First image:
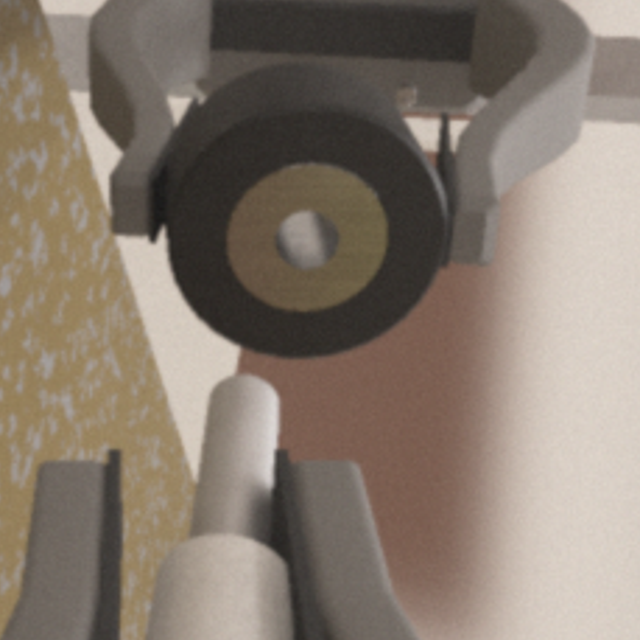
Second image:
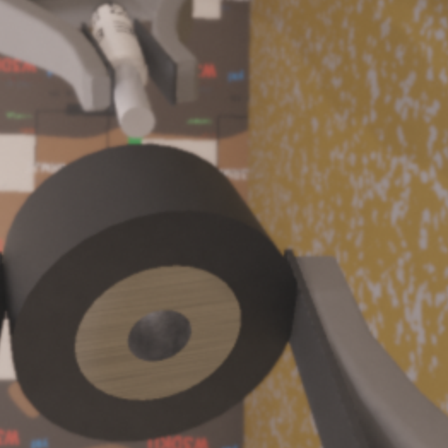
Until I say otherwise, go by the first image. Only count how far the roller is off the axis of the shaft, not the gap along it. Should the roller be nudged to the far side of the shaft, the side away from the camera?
No
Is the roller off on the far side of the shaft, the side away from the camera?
Yes
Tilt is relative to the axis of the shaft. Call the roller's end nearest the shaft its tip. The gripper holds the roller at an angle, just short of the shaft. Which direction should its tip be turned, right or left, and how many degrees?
Left, 7 degrees
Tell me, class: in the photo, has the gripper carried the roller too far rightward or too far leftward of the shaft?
It has carried it too far rightward.
